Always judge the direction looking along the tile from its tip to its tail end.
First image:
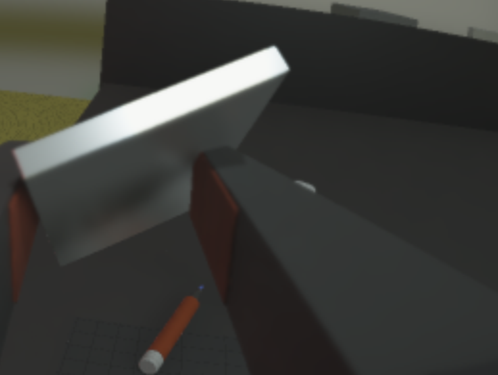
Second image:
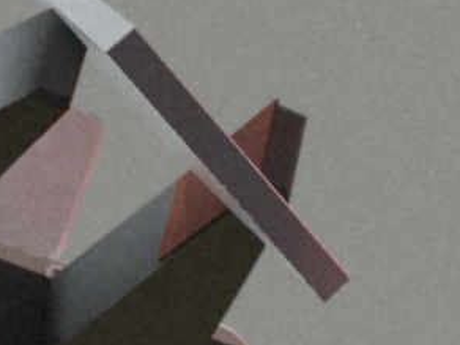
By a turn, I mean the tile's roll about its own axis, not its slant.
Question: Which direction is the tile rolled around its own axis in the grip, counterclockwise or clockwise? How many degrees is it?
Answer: Clockwise, 25°

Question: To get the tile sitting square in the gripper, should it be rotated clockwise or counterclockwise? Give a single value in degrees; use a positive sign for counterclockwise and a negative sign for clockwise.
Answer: 25
